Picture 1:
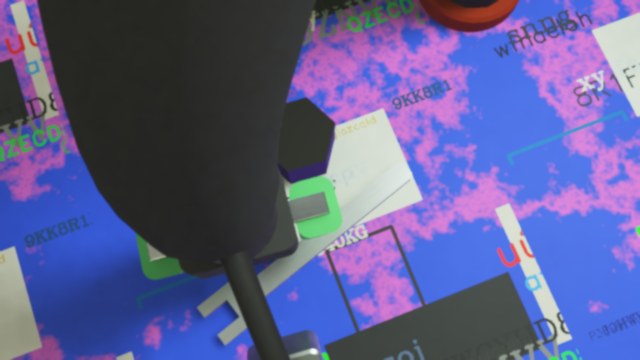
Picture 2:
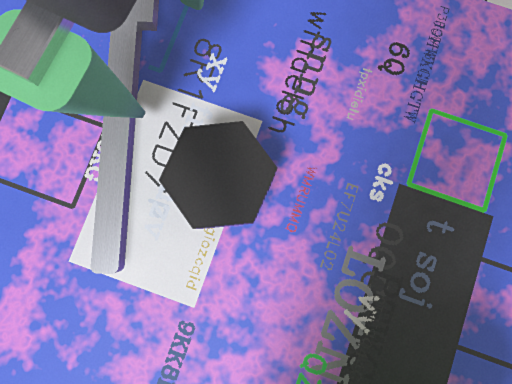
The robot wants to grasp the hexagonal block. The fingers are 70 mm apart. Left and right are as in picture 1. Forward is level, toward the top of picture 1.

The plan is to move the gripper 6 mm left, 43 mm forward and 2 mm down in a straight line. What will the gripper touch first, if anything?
The hexagonal block
